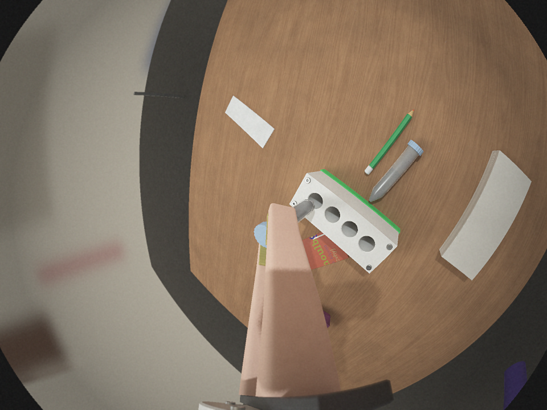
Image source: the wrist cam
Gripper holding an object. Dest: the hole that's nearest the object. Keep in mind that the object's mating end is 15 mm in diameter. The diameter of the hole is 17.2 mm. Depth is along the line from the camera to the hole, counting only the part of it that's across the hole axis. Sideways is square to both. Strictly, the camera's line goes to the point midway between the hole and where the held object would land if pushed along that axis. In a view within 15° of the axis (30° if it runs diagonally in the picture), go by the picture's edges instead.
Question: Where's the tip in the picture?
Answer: (312, 202)

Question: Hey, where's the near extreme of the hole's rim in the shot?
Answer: (321, 198)

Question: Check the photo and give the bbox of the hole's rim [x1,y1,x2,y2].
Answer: [307, 193, 322, 209]

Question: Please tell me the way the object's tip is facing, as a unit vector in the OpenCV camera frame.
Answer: [0.58, -0.31, 0.76]

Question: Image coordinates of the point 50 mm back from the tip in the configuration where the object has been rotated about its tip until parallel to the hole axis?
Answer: (286, 214)

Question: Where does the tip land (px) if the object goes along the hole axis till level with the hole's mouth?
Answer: (312, 202)

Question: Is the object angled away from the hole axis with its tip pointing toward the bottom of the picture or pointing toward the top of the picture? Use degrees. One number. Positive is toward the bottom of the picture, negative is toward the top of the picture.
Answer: -6

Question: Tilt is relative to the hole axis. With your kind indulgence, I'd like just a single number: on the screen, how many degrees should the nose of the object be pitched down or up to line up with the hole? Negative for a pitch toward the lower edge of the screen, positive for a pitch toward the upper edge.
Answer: -6°

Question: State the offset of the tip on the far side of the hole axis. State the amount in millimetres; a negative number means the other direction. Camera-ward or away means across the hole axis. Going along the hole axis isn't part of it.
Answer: 3.2

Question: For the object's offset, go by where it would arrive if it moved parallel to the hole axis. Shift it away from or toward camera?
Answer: Toward
